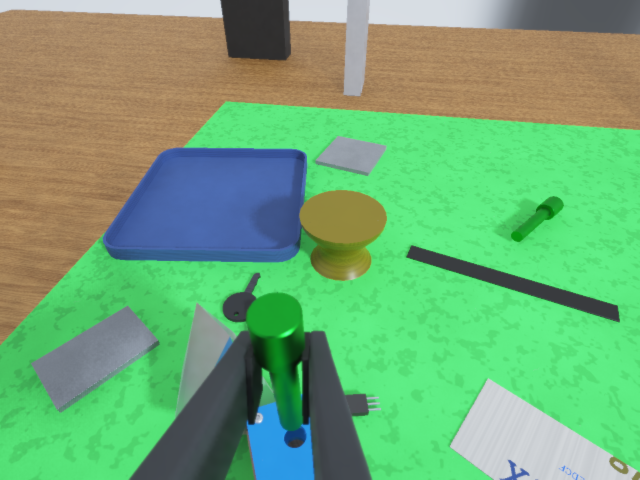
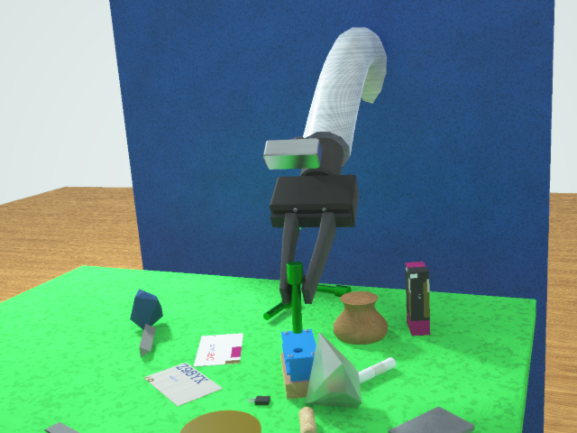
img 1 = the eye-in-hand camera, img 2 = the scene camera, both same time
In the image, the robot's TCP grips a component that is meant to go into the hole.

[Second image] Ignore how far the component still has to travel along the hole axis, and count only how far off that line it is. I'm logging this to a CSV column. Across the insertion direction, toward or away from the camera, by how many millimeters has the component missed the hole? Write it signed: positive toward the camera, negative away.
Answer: -0.9

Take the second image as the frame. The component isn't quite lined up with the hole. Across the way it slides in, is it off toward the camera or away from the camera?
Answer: away

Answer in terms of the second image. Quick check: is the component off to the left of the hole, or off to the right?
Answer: It's off to the right.

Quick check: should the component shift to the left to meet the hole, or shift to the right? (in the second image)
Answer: It should shift to the left.
